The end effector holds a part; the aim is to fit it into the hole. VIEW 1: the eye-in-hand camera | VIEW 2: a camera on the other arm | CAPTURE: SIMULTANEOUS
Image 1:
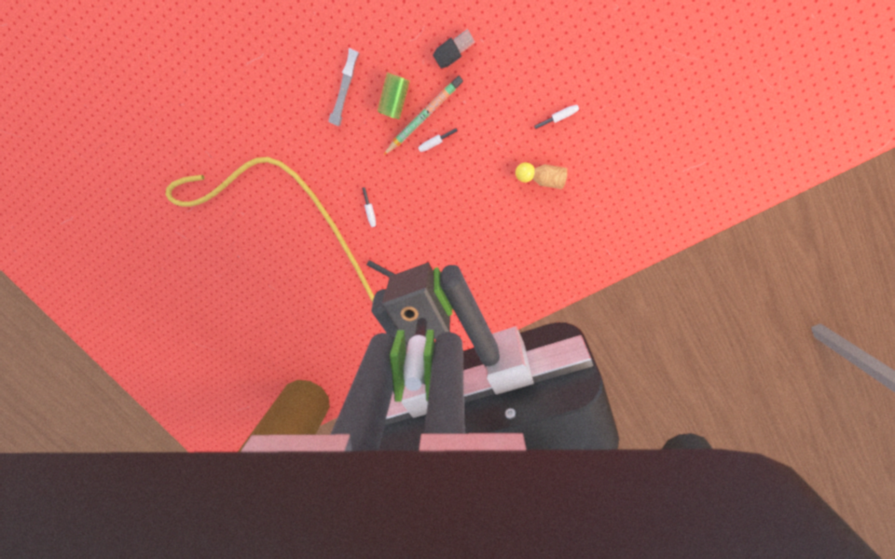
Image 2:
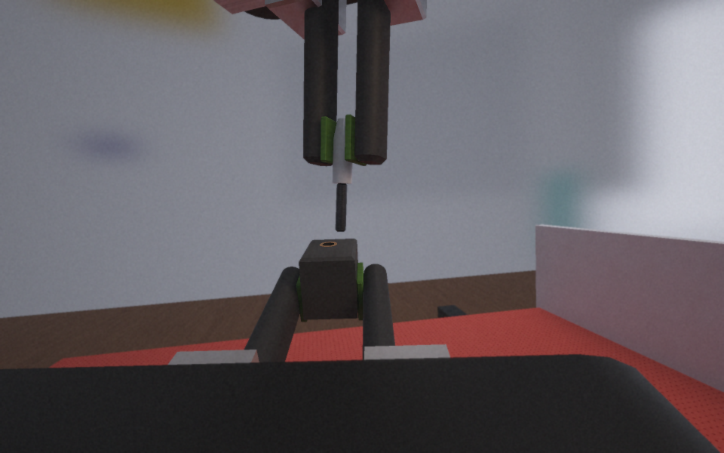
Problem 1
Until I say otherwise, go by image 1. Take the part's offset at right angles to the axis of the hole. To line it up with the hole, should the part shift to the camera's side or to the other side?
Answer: the other side
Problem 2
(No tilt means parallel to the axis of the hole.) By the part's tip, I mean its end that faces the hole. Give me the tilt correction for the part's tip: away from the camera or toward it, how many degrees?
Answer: Toward the camera, 10°
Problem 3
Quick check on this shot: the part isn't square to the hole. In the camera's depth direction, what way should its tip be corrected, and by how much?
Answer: Toward the camera, 10°
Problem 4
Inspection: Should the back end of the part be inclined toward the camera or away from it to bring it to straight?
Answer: The back end should be inclined 10° away from the camera.
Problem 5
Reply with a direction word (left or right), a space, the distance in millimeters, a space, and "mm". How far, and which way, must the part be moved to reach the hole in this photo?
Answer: left 5.4 mm
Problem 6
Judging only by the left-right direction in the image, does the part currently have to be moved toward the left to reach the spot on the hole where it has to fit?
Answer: Yes
